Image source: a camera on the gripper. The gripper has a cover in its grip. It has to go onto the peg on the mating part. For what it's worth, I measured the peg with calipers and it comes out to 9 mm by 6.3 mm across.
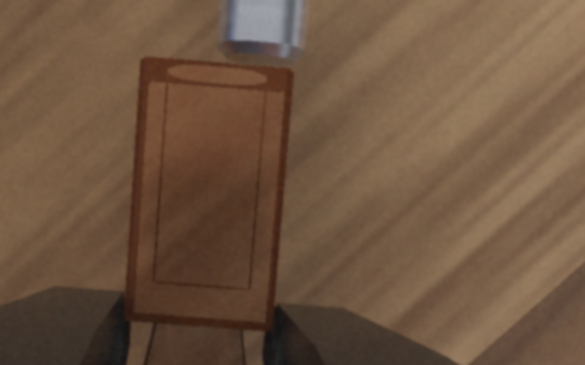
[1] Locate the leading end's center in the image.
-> x=217, y=75
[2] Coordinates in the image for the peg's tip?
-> x=259, y=60
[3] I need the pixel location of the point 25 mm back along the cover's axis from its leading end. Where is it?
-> x=197, y=333
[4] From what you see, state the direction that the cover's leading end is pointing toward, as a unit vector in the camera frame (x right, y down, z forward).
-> [0.08, -0.99, -0.10]
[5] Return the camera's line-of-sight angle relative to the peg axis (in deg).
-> 76.5°
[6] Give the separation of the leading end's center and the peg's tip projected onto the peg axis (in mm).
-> 2.8 mm
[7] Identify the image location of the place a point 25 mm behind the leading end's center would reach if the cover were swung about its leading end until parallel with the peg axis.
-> x=197, y=333
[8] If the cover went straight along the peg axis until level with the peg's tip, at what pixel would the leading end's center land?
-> x=219, y=45
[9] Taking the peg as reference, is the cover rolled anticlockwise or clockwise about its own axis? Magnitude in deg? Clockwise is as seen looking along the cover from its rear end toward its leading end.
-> anticlockwise, 2.0°
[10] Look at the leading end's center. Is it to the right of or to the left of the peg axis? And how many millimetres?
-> left, 4.1 mm
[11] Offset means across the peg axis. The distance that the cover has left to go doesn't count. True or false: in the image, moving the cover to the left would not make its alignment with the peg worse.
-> False
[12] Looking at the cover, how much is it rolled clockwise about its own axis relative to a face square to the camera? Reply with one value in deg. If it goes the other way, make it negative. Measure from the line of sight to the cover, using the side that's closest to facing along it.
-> -0.6
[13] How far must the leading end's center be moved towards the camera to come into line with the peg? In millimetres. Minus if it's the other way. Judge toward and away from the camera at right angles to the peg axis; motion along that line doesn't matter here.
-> -4.3
